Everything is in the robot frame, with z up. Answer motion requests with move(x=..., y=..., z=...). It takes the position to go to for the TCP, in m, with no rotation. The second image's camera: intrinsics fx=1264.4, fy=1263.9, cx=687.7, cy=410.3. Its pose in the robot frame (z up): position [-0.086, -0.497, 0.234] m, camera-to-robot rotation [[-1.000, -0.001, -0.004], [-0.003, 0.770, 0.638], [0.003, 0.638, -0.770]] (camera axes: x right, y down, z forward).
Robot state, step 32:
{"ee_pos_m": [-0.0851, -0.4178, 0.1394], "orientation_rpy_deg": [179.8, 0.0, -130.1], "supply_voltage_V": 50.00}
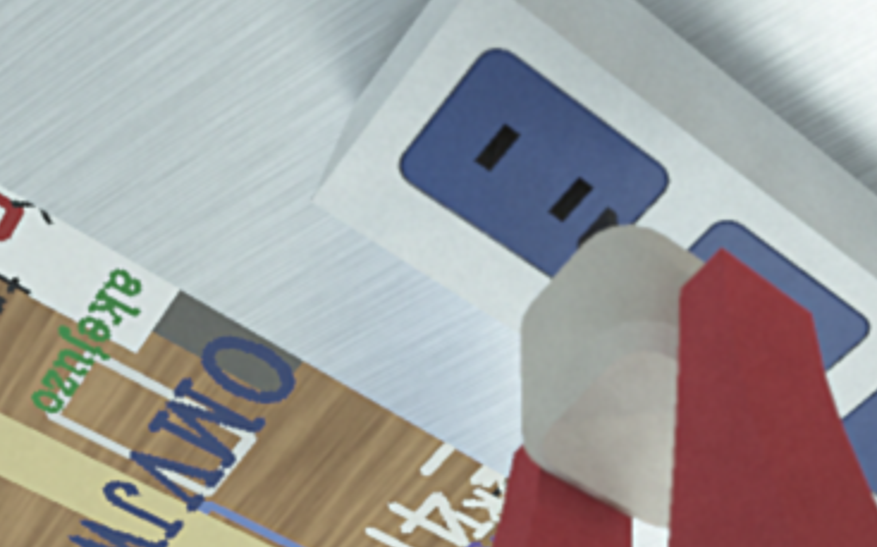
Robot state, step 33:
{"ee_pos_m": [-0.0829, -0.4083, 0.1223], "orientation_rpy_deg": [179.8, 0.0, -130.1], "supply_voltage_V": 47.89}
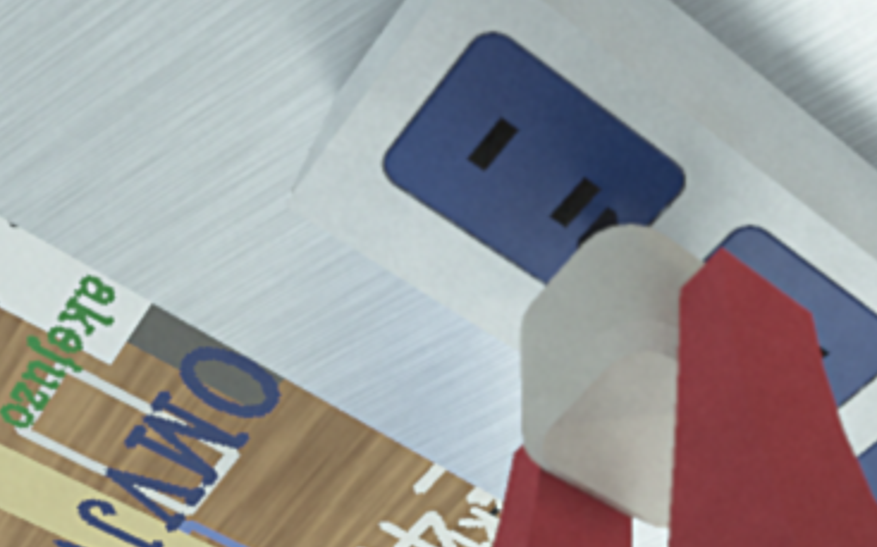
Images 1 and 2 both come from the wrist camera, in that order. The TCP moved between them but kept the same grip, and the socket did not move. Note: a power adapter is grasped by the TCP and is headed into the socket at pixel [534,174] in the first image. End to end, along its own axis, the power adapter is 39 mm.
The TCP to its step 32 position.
move(x=-0.0851, y=-0.4178, z=0.1394)
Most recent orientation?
[179.8, 0.0, -130.1]
